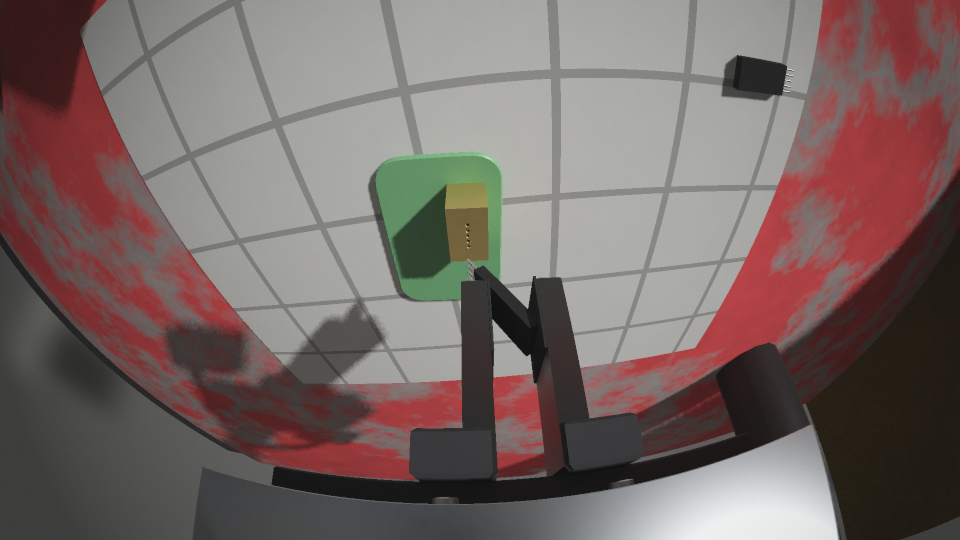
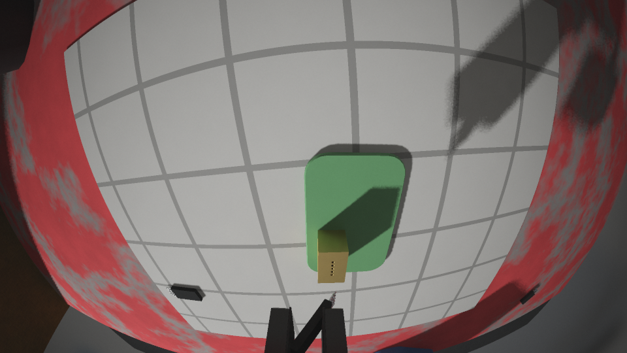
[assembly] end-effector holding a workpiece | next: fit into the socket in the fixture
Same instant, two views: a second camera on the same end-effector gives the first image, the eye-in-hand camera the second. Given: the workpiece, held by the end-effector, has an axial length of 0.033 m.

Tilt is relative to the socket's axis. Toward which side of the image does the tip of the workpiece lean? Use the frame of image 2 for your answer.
Right
